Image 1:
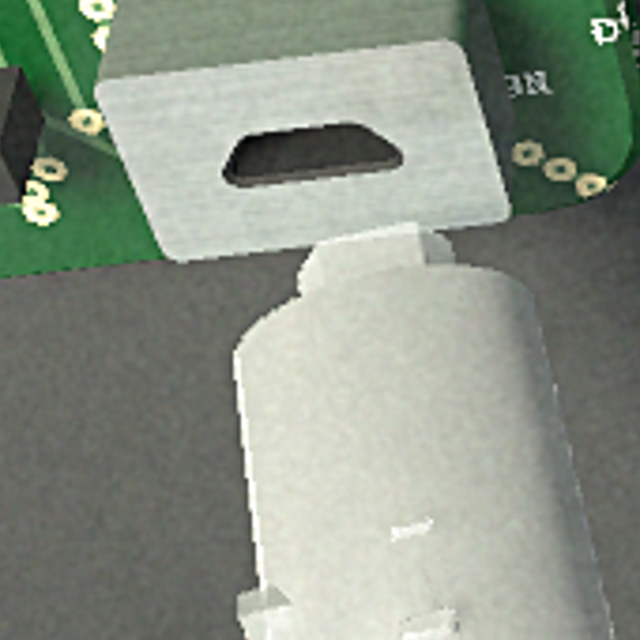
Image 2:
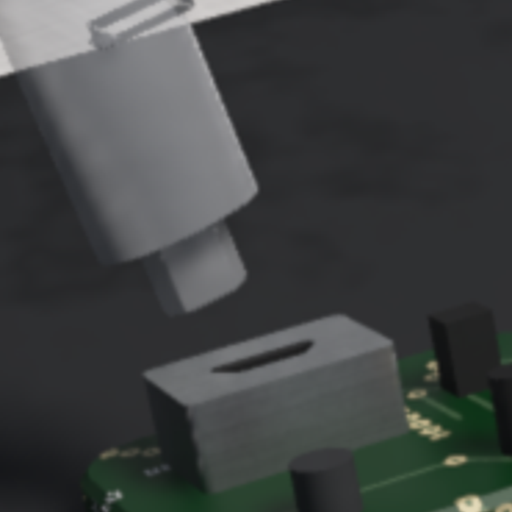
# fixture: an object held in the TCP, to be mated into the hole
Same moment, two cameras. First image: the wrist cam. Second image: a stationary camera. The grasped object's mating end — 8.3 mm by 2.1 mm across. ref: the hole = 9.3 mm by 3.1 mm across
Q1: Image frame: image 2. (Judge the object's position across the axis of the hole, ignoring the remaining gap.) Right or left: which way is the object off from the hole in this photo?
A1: It's off to the left.
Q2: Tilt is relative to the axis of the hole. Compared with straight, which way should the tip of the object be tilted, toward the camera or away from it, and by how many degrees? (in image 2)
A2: Toward the camera, 3°
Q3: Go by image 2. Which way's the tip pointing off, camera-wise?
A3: Away from the camera.
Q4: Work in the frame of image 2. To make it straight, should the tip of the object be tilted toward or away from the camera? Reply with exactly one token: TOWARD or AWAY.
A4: TOWARD
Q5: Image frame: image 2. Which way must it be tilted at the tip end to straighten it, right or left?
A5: left
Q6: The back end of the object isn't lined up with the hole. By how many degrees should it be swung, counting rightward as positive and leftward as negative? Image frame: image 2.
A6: +11°
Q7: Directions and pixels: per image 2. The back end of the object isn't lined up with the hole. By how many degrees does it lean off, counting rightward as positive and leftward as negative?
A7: -11°
